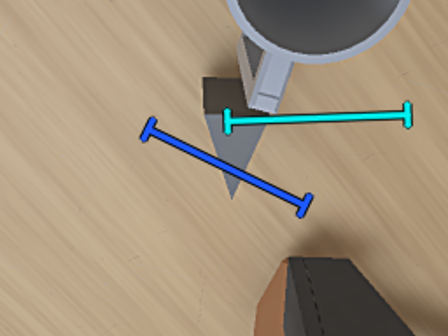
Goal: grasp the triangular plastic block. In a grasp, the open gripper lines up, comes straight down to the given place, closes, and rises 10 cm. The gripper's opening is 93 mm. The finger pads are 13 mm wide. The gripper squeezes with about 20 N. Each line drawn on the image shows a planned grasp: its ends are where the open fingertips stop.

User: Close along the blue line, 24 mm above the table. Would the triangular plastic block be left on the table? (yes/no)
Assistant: no
